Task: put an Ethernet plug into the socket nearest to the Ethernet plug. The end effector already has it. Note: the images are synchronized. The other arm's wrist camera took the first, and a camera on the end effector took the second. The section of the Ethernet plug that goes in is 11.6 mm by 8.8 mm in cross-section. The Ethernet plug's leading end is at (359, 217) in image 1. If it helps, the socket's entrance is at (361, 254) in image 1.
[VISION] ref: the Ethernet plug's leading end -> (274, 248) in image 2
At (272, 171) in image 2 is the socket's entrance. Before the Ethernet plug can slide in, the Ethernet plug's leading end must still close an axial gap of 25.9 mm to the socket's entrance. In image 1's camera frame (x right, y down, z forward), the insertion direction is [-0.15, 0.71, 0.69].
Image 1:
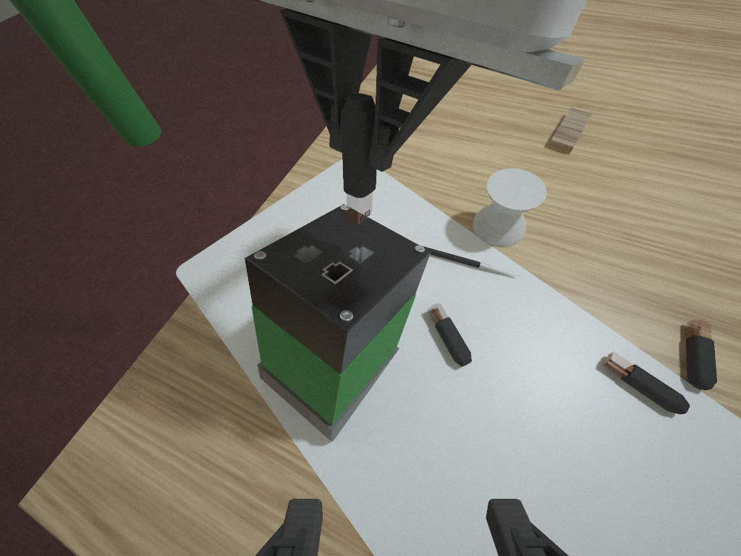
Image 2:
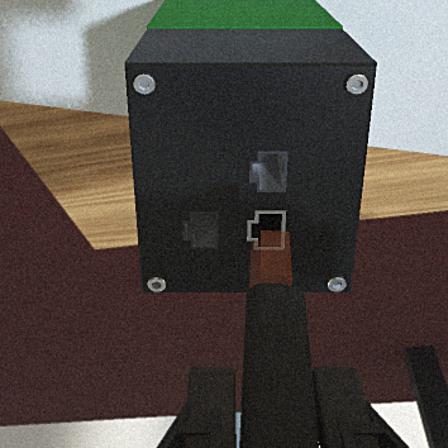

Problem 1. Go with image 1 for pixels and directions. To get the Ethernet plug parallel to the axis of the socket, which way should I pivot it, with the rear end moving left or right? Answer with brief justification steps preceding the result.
Tip at (359, 217)
50 mm back along its center line: (360, 107)
If it were straight, that would be at (376, 108)
The difference has a component of 15.8 px left
At about 2.6 px/mm, that's 15.8 / 2.6 = 6.1 mm
Its rear end leans asin(6.1 / 50) = 7° that way, so its tip points right
Final answer: Right

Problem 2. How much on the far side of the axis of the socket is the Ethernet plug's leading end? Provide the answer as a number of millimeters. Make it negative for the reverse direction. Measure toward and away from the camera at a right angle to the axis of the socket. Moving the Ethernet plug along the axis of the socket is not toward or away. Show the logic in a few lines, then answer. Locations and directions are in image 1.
Image 1: tip at (359, 217), socket at (361, 254)
Image 2: tip at (274, 248), socket at (272, 171)
Let g be the gap along the axis, d the offset away from image 1's camera, and s the offset to the right in image 1
s ≈ -4.1 mm
In image 1 it looks 18.1 mm out along the axis: 0.77 g + 0.64 d + 0.01 s = 18.1
In image 2 it looks 17.6 mm out along the axis: 0.55 g - 0.78 d - 0.3 s = 17.6
Solving: g = 25.9 mm, d = -2.8 mm
Final answer: -2.8

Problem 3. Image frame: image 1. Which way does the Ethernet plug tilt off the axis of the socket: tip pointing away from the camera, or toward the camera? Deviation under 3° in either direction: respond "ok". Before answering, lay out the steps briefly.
Tip at (359, 217)
50 mm back along its center line: (360, 107)
If it were straight, that would be at (376, 108)
The difference has a component of 1.3 px toward the camera
At about 0.8 px/mm, that's 1.3 / 0.8 = 1.6 mm
Its rear end leans asin(1.6 / 50) = 2° that way, so its tip points away from the camera
Final answer: ok
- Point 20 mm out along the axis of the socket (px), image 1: (366, 224)
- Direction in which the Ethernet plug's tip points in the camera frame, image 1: [-0.03, 0.70, 0.71]
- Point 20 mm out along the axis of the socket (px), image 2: (280, 216)
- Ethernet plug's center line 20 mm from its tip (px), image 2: (275, 328)
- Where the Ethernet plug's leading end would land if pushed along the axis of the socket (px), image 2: (264, 185)
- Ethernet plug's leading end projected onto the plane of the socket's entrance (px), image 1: (353, 256)

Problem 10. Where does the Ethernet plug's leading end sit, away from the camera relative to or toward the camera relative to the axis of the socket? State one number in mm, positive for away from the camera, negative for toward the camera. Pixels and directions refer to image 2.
4.2

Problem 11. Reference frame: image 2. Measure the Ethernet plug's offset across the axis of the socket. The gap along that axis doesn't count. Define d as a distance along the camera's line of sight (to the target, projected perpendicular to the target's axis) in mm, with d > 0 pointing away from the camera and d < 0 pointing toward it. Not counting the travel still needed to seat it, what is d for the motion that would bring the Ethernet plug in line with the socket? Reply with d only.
-4.2
